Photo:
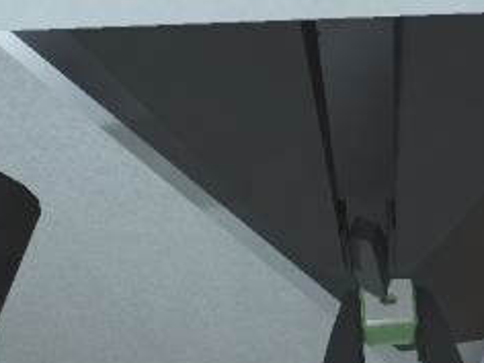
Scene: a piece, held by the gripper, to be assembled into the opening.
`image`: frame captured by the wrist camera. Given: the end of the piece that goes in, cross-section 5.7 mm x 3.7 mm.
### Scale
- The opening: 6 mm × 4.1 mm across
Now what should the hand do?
Tilt the piece's back end 5° right, pivoting on its tip. Roll it 25° counterclockwise, as seen from its back end. Move the piece 3.0 mm right and 2.3 mm farther from the camera. Then guide it straight in.
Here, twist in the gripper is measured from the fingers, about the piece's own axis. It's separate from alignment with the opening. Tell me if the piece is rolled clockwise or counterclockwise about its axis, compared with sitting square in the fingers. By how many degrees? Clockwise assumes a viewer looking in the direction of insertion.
Hard to tell from this view: probably between 46° clockwise and 15° clockwise. A closer look or another angle would help.
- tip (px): [379, 292]
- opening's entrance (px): [388, 299]
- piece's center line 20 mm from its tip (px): [372, 265]
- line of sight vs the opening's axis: 23°
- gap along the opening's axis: 11.1 mm
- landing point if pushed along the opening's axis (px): [379, 305]
